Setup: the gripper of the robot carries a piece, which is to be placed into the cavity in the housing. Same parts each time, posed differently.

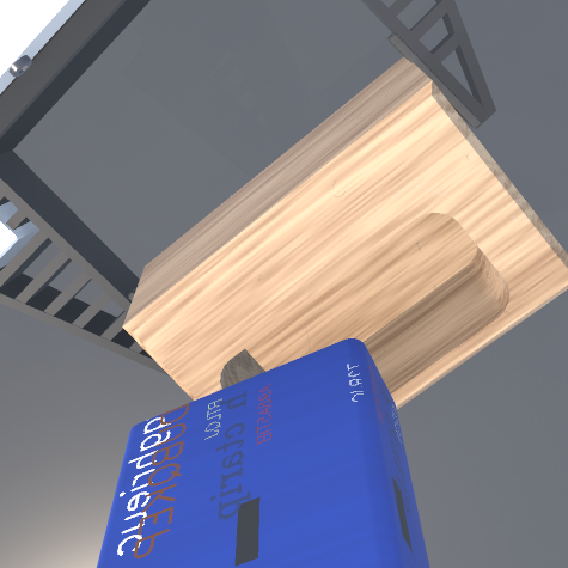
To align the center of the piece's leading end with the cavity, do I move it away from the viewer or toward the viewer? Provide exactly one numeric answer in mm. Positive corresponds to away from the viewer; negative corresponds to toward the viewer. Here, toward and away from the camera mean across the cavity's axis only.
-14
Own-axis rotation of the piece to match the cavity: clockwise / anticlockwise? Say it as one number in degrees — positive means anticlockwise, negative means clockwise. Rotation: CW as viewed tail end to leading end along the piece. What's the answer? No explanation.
14
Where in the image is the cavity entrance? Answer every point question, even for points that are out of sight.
[362, 339]
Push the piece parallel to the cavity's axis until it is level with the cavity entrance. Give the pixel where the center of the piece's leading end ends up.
[261, 414]
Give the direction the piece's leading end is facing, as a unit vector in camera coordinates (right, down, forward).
[0.02, -0.40, 0.92]

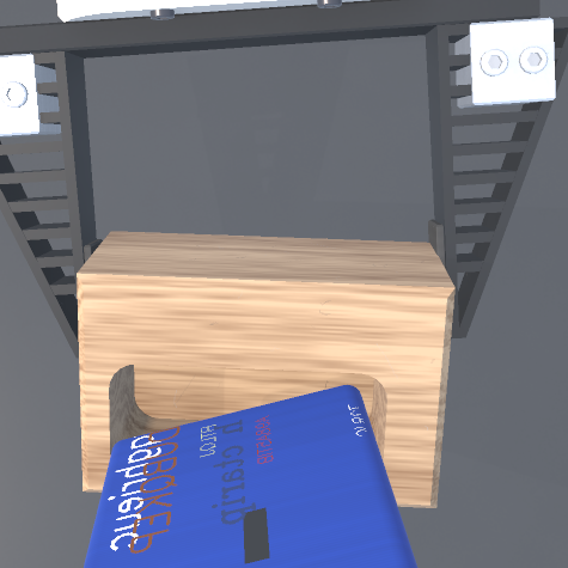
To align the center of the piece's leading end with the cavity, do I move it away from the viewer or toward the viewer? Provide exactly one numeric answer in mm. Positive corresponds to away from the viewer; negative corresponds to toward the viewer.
-3
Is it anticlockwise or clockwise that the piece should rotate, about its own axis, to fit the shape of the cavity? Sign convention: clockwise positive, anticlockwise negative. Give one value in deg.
16
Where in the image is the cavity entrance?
[246, 427]
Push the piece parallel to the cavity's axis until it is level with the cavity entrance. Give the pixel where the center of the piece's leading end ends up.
[246, 443]
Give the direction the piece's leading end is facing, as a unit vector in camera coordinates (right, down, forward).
[-0.03, -0.26, 0.96]

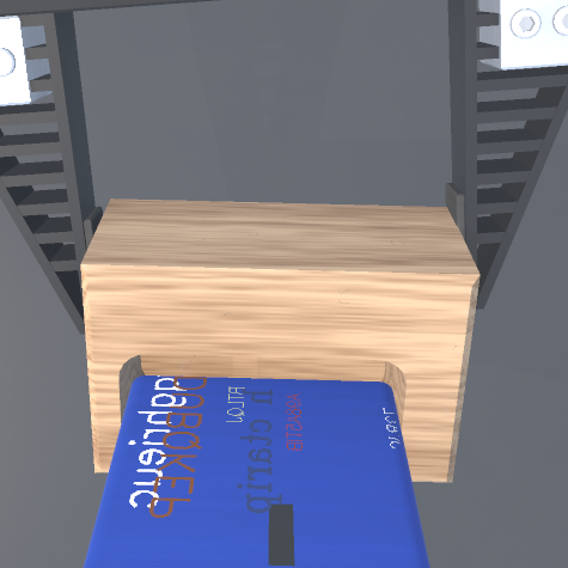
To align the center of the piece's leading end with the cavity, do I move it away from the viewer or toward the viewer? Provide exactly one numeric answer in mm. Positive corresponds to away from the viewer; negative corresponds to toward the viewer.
0
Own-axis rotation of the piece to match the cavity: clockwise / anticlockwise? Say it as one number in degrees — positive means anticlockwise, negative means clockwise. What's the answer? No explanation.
0
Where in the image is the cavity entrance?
[261, 412]
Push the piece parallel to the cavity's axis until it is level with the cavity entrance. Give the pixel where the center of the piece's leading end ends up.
[261, 412]
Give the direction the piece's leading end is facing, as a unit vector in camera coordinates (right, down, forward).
[0.02, -0.40, 0.92]

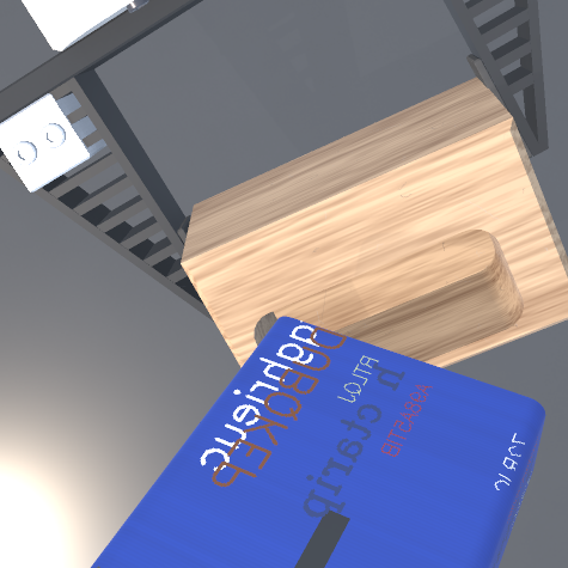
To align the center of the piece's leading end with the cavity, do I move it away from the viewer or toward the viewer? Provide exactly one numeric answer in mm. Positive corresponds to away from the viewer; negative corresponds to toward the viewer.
3
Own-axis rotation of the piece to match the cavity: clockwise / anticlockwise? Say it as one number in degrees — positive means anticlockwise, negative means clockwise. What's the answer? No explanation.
27
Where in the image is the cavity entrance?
[387, 321]
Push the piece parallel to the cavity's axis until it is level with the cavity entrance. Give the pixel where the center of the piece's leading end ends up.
[382, 308]
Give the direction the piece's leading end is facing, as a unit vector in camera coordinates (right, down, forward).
[0.48, -0.54, 0.69]

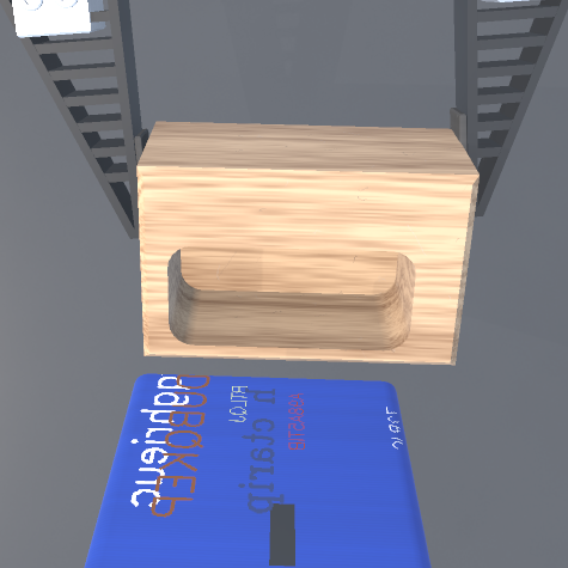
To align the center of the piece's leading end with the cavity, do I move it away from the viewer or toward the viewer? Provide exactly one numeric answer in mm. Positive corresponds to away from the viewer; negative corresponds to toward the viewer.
-7
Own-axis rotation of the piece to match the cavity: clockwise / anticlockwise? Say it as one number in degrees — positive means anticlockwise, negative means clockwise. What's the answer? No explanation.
0
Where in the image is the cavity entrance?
[290, 299]
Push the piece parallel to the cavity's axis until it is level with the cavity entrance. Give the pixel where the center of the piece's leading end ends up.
[266, 326]
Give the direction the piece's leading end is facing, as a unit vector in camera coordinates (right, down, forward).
[0.03, -0.40, 0.91]

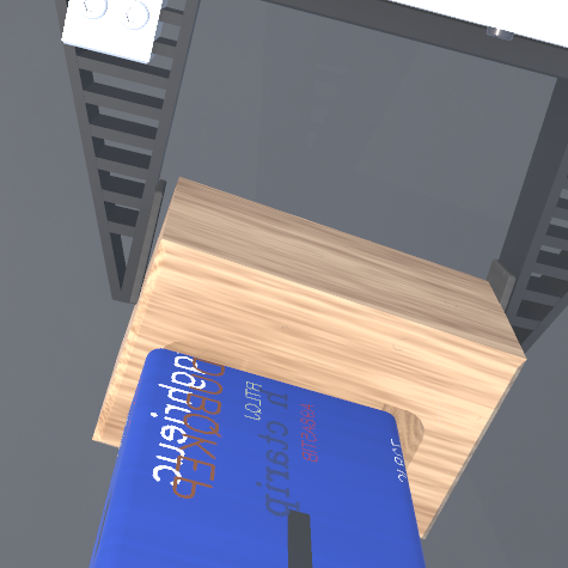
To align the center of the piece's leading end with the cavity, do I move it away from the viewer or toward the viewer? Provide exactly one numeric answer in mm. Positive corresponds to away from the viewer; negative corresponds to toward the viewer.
4
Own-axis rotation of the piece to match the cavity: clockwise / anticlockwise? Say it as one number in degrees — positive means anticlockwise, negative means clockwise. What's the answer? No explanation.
-2
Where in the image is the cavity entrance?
[278, 428]
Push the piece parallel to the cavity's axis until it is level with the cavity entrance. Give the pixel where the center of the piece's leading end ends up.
[261, 411]
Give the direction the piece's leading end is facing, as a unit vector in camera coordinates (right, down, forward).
[0.02, -0.40, 0.92]

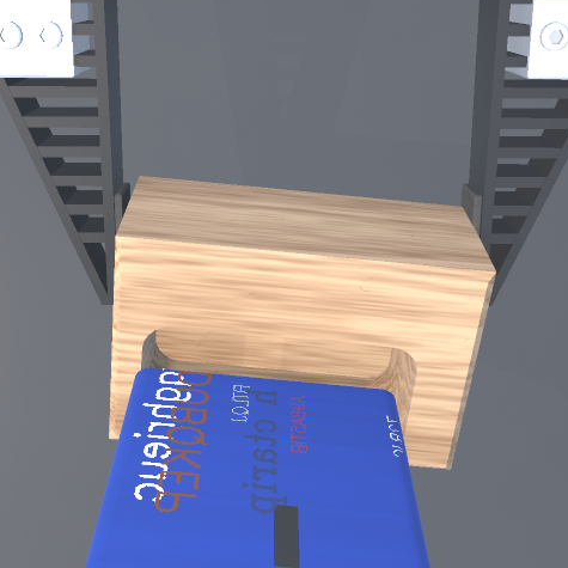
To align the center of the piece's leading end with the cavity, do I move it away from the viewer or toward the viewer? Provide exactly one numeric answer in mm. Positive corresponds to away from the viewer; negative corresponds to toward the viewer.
0
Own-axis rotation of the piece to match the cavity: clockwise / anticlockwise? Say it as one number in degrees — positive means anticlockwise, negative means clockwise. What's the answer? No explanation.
0
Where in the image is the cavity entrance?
[276, 390]
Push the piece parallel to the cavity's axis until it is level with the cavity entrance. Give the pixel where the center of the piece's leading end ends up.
[262, 389]
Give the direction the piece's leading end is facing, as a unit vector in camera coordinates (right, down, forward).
[0.02, -0.40, 0.92]
